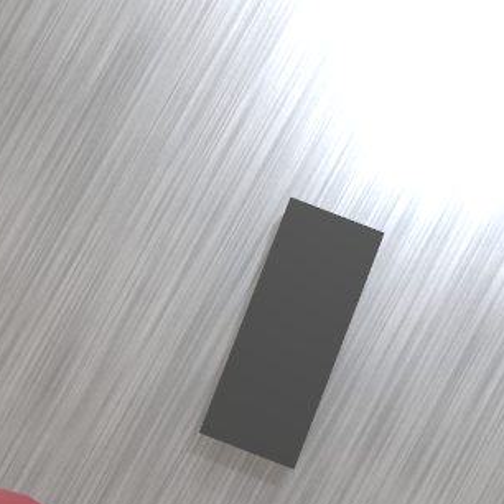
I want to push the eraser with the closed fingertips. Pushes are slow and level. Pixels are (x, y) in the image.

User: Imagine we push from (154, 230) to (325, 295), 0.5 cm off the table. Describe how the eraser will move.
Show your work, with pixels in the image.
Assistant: In the image, it goes mostly right.
The center of mass is at (291, 333).
The push's line passes above the center of mass.
Pushing right, above the center of mass, turns it clockwise.
Answer: It slides, and turns clockwise by about 40° (seen from above).
